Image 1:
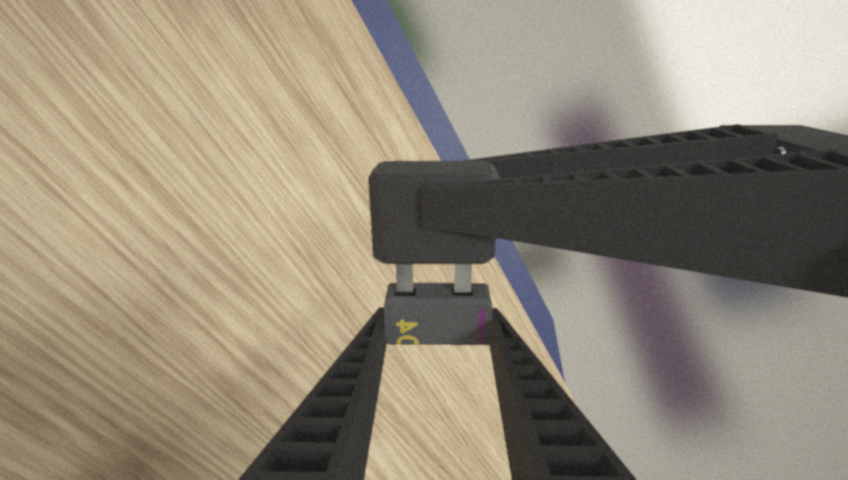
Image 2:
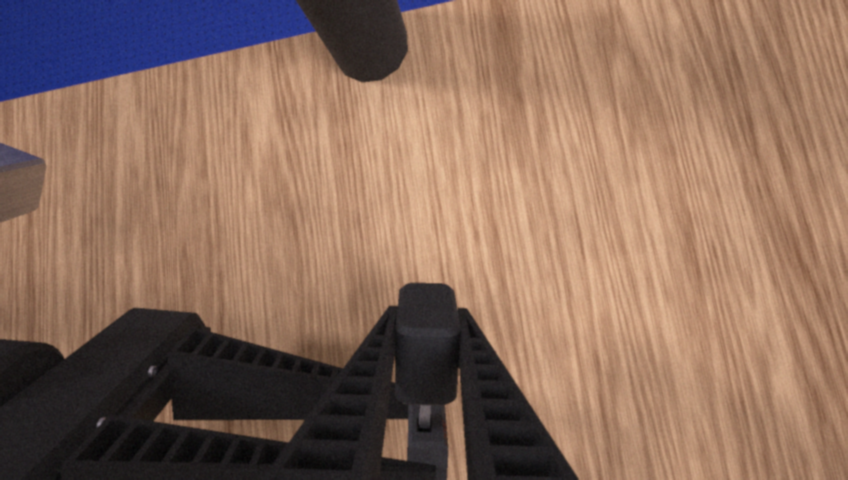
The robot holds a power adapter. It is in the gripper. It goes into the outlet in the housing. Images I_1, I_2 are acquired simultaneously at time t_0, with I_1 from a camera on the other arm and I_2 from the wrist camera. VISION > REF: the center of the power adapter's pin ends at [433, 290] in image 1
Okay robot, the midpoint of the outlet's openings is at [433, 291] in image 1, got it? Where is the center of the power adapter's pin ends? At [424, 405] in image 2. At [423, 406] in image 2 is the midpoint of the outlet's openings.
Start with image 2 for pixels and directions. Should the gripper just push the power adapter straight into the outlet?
Yes. It's lined up and straight, so push it straight in.

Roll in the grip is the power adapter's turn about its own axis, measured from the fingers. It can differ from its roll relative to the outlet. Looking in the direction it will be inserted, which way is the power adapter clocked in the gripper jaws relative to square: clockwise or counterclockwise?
Counterclockwise
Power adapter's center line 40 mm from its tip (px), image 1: [433, 190]
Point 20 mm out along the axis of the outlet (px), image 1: [433, 244]
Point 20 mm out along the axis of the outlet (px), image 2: [425, 366]
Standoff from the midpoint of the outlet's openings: 0.7 mm
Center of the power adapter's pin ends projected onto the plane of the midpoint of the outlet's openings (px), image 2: [424, 406]
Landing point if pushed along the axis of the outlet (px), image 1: [433, 291]
